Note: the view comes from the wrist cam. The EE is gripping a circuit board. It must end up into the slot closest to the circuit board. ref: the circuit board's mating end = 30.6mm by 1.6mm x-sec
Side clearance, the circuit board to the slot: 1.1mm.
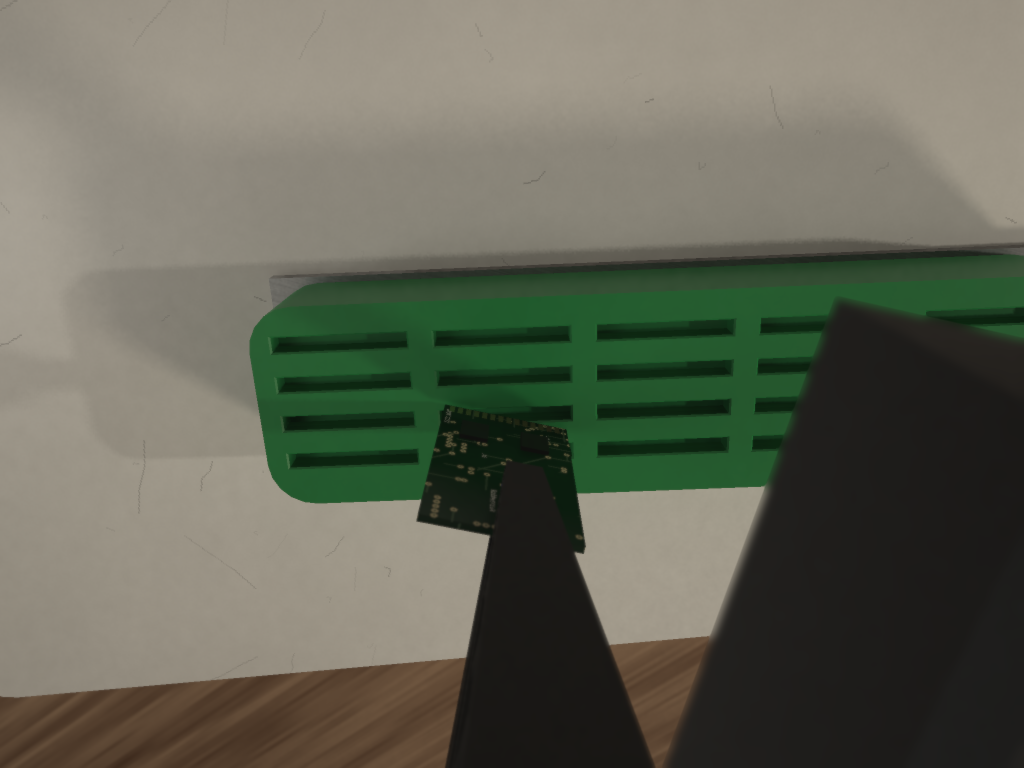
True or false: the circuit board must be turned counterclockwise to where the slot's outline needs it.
True

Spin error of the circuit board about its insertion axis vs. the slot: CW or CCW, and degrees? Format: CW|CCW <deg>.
CW 15
